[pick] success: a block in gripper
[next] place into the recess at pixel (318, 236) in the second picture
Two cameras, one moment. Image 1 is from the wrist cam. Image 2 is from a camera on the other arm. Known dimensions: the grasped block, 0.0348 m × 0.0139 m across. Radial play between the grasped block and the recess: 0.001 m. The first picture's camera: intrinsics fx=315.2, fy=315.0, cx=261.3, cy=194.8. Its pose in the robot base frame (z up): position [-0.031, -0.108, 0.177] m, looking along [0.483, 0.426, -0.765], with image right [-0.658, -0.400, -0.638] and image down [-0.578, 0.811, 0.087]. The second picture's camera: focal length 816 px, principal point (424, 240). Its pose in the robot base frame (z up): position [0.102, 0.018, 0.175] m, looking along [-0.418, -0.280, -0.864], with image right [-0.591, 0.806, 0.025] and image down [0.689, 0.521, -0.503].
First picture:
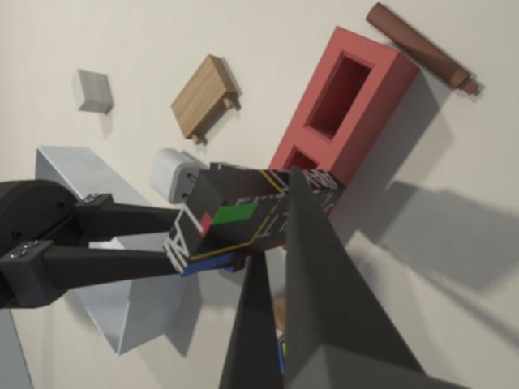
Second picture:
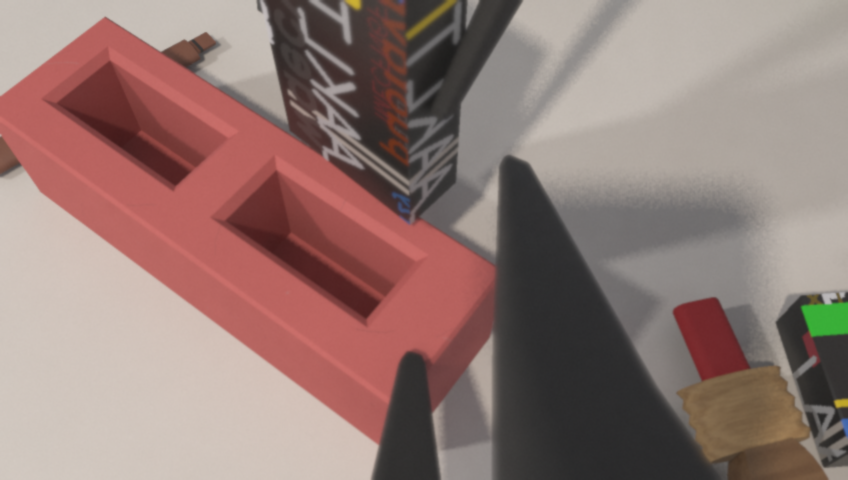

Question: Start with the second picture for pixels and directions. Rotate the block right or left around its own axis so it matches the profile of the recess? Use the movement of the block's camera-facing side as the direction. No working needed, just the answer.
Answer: Right

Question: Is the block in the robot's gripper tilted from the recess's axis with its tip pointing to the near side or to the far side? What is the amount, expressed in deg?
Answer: 0°

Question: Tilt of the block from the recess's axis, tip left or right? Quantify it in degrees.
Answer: Right, 1°

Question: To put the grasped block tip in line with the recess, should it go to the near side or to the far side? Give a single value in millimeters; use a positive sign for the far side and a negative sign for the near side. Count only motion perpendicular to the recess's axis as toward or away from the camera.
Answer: -16.1

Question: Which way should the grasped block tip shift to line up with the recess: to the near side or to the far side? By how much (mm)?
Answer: Near side, 16.1 mm

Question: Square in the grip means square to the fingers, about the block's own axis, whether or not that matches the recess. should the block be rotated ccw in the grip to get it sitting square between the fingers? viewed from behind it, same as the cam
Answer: yes

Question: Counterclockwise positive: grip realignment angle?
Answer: +6°
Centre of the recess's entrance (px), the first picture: (290, 185)
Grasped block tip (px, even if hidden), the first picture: (317, 204)
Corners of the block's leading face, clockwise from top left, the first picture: (327, 170), (346, 187), (307, 236), (291, 219)
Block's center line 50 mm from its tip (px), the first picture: (252, 215)
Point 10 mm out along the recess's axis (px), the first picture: (279, 186)
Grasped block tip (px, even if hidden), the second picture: (371, 157)
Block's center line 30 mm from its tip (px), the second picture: (362, 56)
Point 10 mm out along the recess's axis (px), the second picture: (313, 209)
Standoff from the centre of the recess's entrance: 2.6 mm
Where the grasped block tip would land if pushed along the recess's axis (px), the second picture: (371, 164)
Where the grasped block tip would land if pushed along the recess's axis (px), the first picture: (319, 203)
